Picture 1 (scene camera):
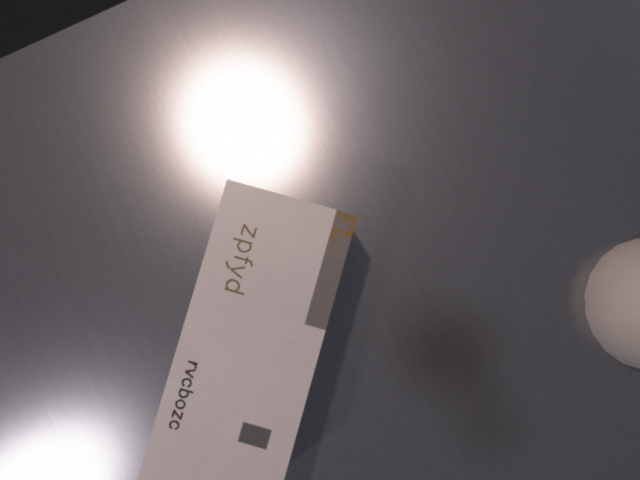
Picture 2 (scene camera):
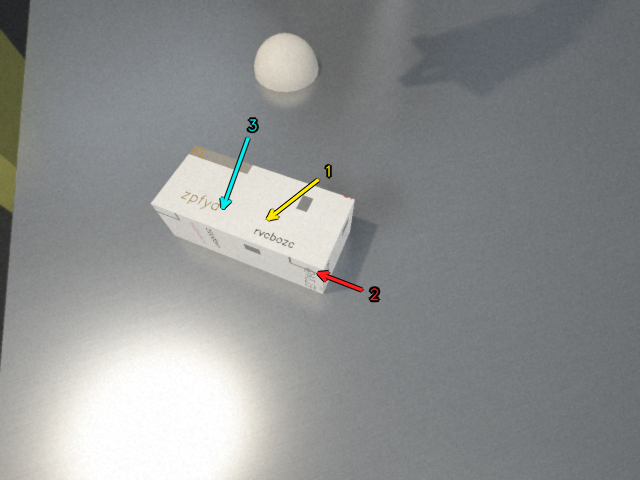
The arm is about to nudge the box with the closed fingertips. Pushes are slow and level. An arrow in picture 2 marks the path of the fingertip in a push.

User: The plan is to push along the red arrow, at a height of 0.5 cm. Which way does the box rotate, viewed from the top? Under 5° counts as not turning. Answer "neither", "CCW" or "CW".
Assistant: neither
